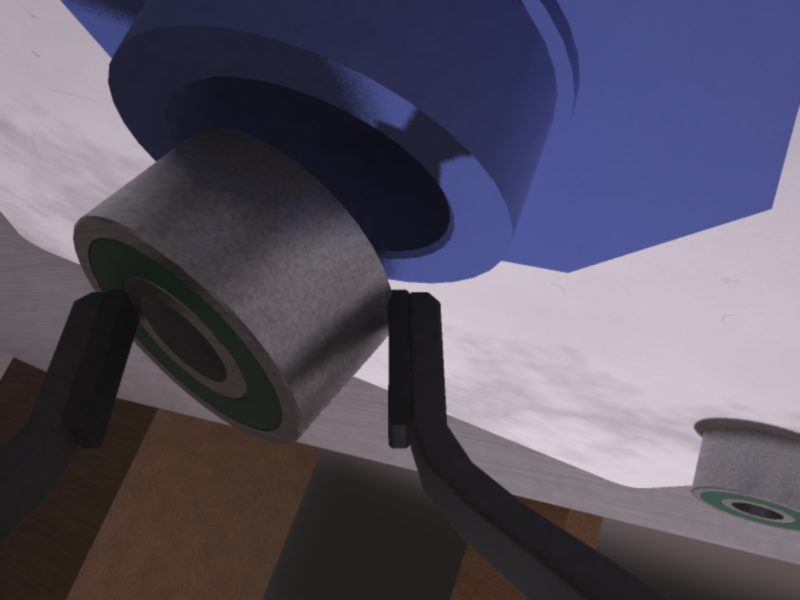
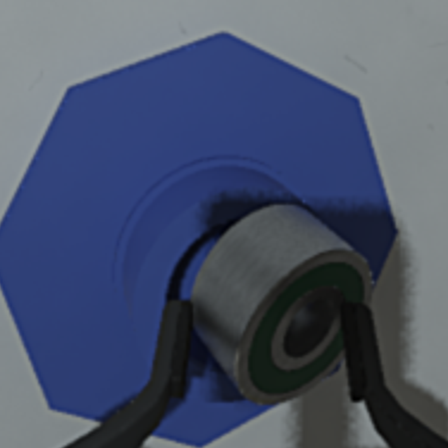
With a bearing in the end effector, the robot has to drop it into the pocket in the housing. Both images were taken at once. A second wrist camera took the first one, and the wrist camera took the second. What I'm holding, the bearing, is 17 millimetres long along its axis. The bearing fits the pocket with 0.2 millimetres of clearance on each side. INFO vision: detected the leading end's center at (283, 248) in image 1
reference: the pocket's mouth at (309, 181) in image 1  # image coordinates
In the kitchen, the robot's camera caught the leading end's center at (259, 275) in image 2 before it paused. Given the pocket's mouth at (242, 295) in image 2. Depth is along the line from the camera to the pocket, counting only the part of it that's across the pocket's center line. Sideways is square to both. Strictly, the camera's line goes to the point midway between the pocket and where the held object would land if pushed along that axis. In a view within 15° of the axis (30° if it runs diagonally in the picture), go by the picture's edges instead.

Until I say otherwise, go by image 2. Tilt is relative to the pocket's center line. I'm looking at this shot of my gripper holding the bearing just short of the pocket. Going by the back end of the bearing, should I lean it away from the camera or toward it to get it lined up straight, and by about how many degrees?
Toward the camera, 21°

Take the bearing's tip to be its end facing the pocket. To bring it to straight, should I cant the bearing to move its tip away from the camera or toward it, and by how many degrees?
Tip away from the camera, 21°

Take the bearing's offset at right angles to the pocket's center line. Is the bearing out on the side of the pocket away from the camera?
No

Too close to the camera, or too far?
Too close.

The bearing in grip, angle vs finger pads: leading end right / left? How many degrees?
left, 35°

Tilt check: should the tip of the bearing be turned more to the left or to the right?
right

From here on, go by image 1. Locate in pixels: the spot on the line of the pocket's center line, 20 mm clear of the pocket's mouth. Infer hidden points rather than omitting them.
(240, 332)

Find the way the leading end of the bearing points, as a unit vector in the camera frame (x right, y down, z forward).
[0.58, -0.64, 0.50]

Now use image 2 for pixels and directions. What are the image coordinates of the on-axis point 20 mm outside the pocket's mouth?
(273, 342)

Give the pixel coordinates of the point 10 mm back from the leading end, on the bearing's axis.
(287, 305)

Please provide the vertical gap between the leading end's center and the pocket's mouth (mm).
6.5 mm

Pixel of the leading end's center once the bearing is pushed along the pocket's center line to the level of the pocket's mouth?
(250, 263)

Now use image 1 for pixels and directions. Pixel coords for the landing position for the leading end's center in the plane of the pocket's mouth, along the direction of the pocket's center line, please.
(302, 205)
